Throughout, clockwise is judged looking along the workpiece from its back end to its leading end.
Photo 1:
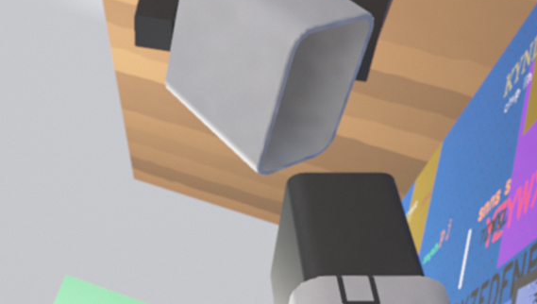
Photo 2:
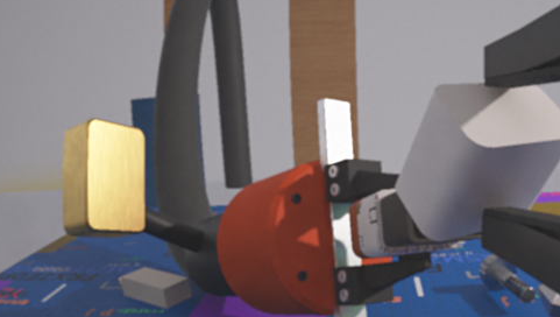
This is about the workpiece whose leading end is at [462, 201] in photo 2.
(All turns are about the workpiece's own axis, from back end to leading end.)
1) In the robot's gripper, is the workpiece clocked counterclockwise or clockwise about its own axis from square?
Counterclockwise

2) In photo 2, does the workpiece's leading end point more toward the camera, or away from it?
Away
